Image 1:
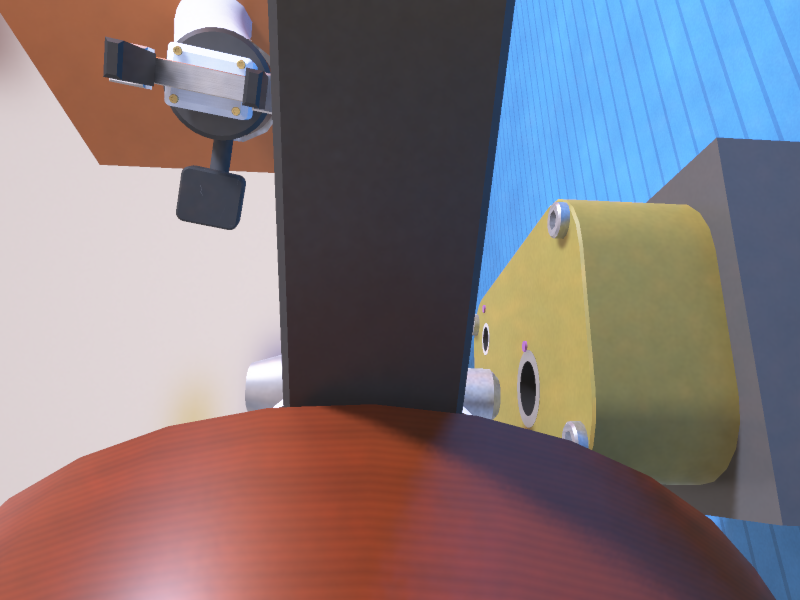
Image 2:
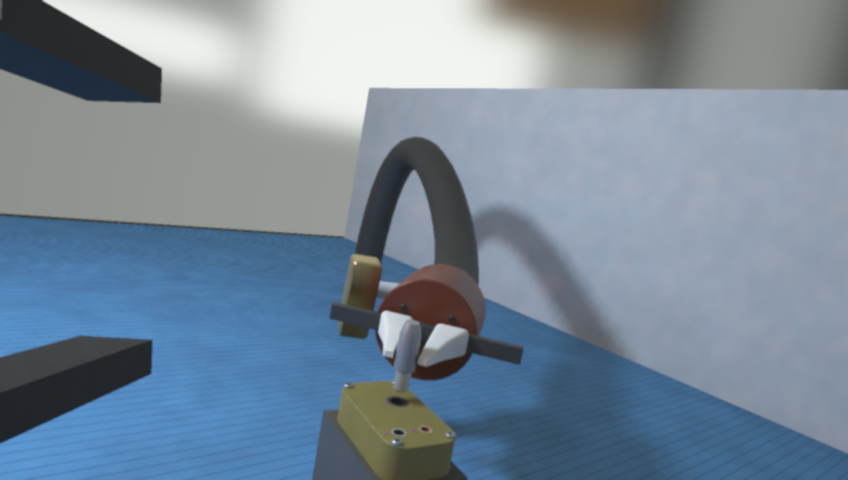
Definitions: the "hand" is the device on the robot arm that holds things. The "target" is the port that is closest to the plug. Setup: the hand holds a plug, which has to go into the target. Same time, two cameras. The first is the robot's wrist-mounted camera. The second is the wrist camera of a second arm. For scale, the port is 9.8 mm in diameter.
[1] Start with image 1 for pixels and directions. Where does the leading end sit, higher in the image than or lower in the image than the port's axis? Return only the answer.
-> lower

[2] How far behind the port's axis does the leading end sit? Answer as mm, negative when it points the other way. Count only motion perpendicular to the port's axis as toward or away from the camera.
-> -2.3

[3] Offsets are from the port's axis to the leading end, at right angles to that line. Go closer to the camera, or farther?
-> Farther.

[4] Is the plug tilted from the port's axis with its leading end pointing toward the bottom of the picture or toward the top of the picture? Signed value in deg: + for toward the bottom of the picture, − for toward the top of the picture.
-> 1
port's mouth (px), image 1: (527, 388)
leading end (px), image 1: (496, 396)
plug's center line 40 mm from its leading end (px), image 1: (265, 387)
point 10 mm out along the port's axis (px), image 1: (472, 387)
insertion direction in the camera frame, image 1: [1.00, 0.03, 0.06]
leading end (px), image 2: (400, 389)
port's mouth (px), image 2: (397, 401)
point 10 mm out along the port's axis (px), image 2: (400, 385)
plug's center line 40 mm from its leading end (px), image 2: (412, 326)
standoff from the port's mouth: 6.3 mm
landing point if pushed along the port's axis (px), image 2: (398, 399)
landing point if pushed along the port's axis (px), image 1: (531, 397)

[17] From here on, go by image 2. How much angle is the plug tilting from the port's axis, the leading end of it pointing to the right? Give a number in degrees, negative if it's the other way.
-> 0
